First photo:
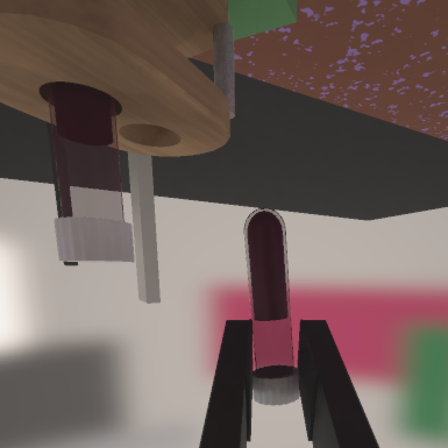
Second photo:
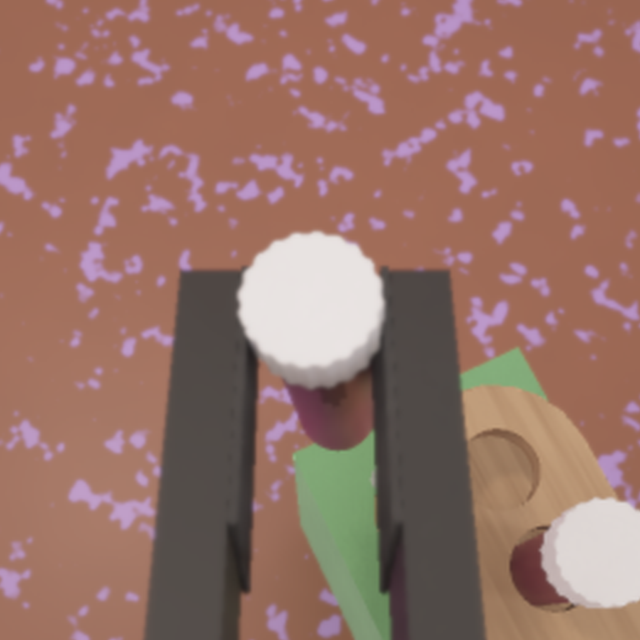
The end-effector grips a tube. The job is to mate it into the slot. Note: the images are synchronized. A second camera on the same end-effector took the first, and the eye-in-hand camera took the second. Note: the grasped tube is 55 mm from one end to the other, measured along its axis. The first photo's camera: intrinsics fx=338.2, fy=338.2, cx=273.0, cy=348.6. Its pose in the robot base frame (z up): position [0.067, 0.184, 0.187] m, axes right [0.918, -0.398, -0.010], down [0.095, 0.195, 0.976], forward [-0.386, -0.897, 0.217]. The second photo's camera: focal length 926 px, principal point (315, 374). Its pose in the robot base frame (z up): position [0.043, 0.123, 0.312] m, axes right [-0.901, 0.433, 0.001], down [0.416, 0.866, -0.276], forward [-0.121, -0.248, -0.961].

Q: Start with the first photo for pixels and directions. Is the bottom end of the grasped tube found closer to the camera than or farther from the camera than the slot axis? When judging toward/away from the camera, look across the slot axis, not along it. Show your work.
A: The first photo: leading end at (263, 208), slot at (150, 136)
The second photo: leading end at (339, 421), slot at (499, 469)
Let g be the gap along the axis, d the offset away from the first photo's camera, and s the offset to the right in the first photo
s ≈ 28.2 mm
In the first photo it looks 13.6 mm out along the axis: 0.95 g + 0.31 d - 0.05 s = 13.6
In the second photo it looks -22.1 mm across the axis (down is positive): -0.65 d - 0.76 s = -22.1
Solving: g = 15.5 mm, d = 1.0 mm
Final answer: farther
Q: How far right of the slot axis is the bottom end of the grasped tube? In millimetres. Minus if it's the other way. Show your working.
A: Leading end at (263, 208), slot at (150, 136)
Gap along the axis ≈ 15.3 mm
Pushed straight in, it lands at (263, 146)
Its miss has a component of 113.0 px right
Scale that way ≈ 4.01 px/mm
Offset = 113.0 / 4.01 = 28.2 mm
Final answer: 28.2
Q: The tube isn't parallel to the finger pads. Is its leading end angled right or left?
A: left
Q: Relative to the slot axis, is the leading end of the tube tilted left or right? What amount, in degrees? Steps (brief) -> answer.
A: Leading end at (263, 208)
50 mm back along its center line: (276, 382)
If it were straight, that would be at (262, 383)
The difference has a component of 13.1 px right
At about 3.23 px/mm, that's 13.1 / 3.23 = 4.1 mm
Its back end leans asin(4.1 / 50) = 5° that way, so its leading end points left
Final answer: 5° left
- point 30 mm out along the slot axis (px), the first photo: (158, 262)
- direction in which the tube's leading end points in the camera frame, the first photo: [-0.07, -0.97, -0.22]
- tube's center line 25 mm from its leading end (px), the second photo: (329, 378)
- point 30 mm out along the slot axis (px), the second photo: (540, 431)
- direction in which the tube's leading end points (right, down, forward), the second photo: [0.08, 0.28, 0.96]
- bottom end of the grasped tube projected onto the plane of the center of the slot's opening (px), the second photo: (337, 441)
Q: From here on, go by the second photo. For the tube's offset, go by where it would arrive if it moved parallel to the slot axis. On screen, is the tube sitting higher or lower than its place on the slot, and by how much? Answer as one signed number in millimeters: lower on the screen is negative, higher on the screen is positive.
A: +4.9 mm
